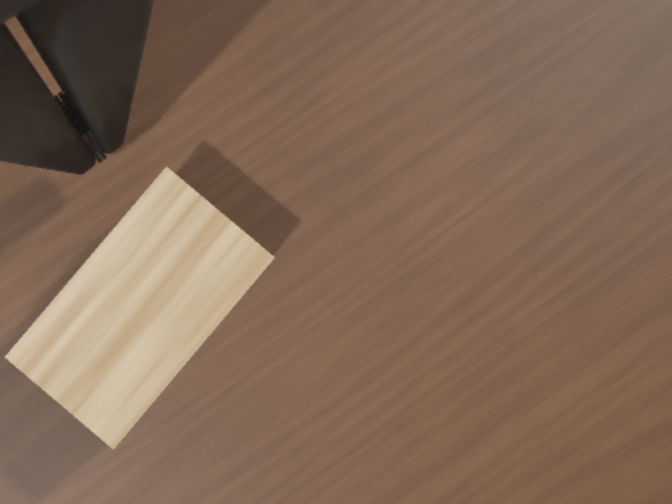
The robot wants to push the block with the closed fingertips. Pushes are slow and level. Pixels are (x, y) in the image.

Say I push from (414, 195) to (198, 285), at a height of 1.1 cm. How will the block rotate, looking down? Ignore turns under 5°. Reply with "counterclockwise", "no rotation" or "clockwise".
no rotation
